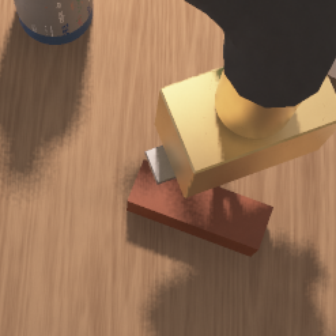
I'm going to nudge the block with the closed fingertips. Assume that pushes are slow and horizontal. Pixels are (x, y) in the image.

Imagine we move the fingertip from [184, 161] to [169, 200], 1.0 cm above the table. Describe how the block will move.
It slides, and turns counterclockwise by about 20° (seen from above).

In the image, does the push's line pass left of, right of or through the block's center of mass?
Left of it

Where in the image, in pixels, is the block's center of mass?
[198, 208]

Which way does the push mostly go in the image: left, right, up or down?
down
